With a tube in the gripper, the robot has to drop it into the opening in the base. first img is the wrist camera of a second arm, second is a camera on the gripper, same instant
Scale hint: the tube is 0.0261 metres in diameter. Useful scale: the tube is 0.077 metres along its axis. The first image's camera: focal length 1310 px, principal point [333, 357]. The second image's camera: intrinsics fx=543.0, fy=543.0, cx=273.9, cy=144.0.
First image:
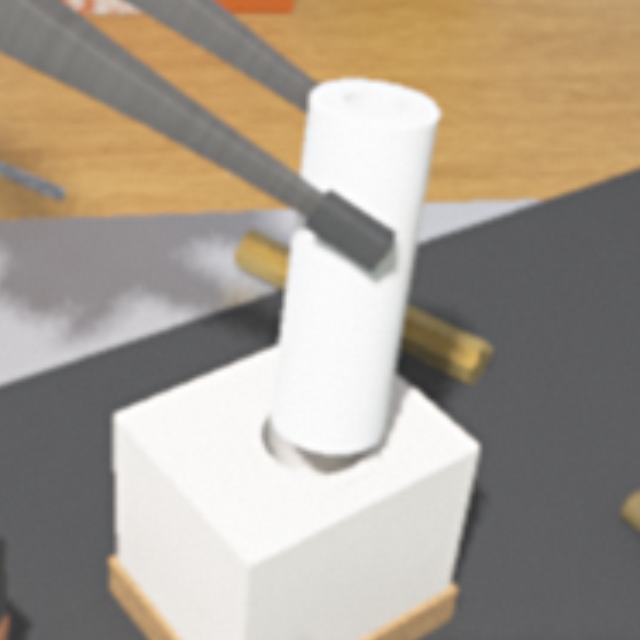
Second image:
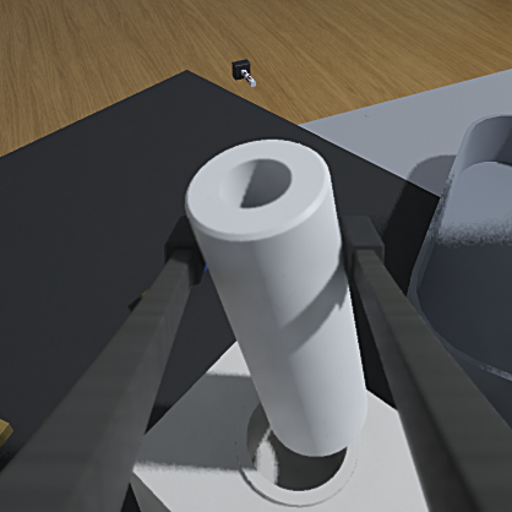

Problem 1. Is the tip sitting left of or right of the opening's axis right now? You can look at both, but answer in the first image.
right
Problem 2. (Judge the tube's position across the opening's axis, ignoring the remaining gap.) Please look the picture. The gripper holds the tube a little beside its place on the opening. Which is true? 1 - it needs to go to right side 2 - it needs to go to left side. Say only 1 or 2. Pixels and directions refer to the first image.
2
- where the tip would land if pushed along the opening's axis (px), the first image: [324, 452]
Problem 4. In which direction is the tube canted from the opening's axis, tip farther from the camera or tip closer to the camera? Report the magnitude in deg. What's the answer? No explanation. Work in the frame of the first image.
closer, 11 degrees
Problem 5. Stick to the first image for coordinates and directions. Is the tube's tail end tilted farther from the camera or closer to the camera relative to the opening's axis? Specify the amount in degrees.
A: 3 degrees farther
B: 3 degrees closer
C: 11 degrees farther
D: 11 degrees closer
C
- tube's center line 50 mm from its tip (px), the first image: [357, 221]
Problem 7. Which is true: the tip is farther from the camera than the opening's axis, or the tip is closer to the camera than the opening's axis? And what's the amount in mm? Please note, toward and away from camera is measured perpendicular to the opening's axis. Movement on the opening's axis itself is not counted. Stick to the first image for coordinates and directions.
closer, 5 mm
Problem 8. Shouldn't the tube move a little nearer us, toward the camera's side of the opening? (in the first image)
No
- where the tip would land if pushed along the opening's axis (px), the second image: [315, 422]
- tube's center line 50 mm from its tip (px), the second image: [282, 279]
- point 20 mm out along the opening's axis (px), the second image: [299, 395]
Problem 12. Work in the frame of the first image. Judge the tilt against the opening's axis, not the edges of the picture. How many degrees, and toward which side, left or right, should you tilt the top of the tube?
2 degrees, left
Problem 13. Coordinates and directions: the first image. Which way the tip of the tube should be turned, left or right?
It should be turned to the right.
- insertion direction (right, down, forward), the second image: [0.00, 0.80, 0.60]
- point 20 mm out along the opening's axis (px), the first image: [322, 372]
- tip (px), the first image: [328, 420]
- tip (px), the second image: [316, 403]
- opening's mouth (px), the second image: [297, 435]
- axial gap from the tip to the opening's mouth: 10 mm
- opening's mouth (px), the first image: [316, 436]
